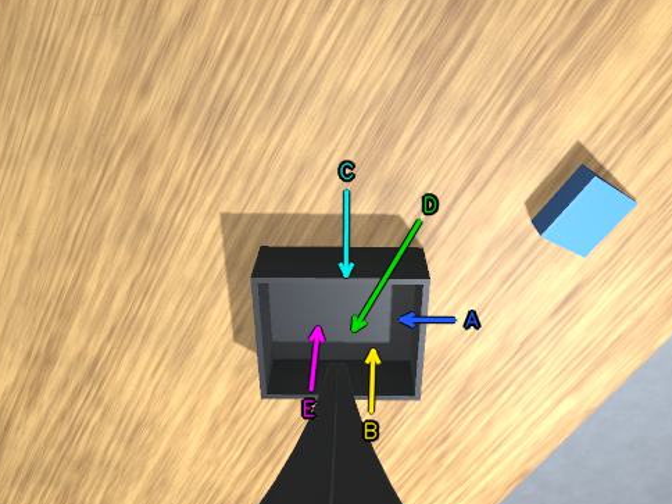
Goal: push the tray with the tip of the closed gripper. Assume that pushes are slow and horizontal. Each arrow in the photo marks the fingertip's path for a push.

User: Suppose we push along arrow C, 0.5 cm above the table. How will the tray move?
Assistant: It slides along with almost no turn.
